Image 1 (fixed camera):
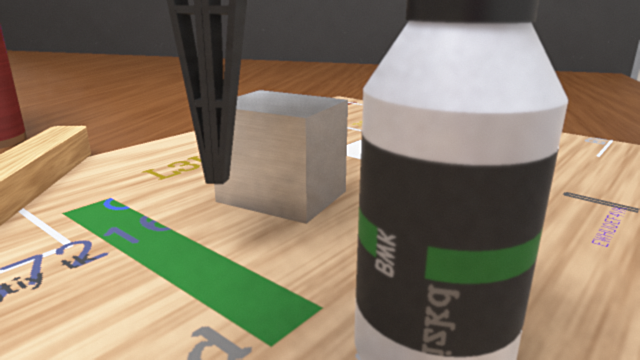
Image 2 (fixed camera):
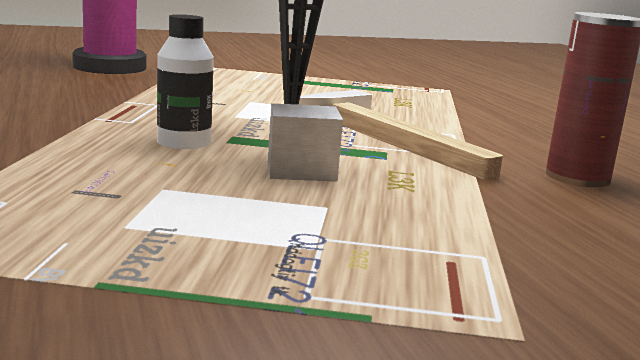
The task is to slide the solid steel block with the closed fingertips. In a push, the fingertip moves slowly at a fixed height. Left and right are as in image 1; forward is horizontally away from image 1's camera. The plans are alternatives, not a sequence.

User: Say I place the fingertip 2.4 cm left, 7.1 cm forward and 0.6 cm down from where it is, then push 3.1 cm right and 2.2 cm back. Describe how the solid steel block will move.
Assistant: It slides, and turns counterclockwise by about 20° (seen from above).

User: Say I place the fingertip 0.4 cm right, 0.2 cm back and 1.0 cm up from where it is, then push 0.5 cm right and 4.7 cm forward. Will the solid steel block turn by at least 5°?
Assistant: Yes

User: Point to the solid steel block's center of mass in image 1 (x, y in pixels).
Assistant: (281, 151)

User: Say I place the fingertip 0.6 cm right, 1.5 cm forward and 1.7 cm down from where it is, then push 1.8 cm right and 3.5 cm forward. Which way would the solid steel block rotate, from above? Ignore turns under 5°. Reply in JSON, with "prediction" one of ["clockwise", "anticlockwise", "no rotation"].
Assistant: {"prediction": "anticlockwise"}

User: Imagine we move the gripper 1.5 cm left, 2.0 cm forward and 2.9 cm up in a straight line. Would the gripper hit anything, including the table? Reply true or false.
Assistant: false

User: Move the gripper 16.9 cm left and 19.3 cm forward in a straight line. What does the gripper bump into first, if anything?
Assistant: Nothing

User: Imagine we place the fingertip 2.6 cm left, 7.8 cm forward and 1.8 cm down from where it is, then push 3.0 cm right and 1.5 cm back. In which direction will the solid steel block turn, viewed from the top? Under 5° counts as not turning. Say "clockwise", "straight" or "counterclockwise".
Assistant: straight
